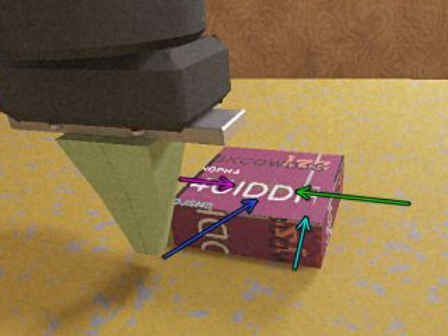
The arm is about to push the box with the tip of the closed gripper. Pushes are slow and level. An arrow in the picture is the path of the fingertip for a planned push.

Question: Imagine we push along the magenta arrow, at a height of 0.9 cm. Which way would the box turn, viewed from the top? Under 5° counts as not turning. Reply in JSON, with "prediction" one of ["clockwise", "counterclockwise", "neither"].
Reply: {"prediction": "clockwise"}
